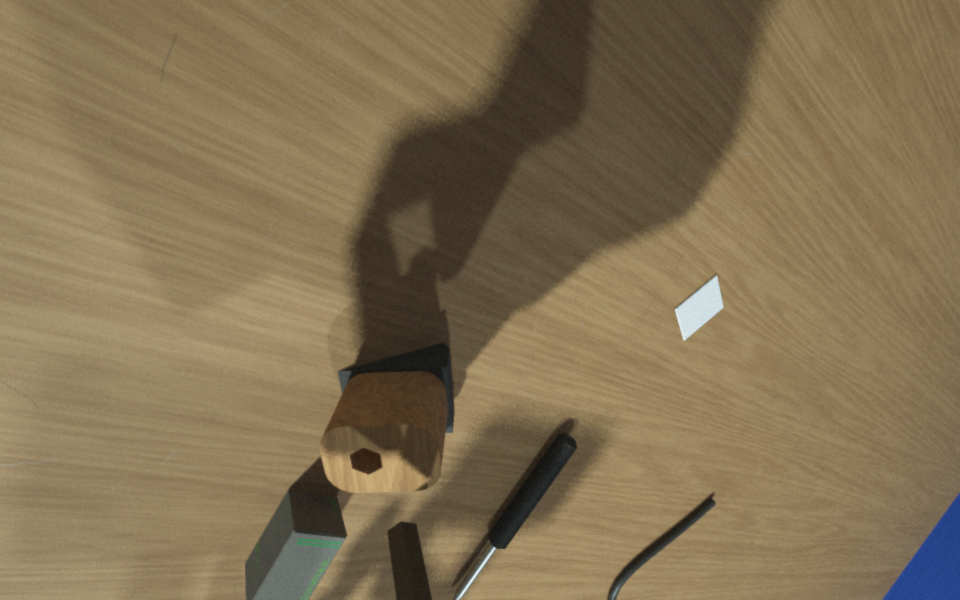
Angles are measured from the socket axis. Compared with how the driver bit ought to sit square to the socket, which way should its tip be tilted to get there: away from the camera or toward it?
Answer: Toward it
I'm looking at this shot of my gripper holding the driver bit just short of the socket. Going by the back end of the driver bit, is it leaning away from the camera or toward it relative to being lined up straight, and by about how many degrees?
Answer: Toward the camera, 5°
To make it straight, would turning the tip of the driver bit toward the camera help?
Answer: Yes
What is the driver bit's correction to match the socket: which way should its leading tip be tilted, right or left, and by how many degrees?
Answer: Right, 16 degrees
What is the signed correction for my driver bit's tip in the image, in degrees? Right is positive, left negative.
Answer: 16°
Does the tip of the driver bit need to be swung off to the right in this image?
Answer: Yes.
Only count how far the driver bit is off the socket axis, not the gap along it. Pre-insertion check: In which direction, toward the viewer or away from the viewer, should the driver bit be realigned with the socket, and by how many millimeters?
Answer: Toward the viewer, 19 mm
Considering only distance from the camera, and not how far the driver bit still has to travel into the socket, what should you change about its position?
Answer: Move it closer to the camera
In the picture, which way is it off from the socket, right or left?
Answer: right
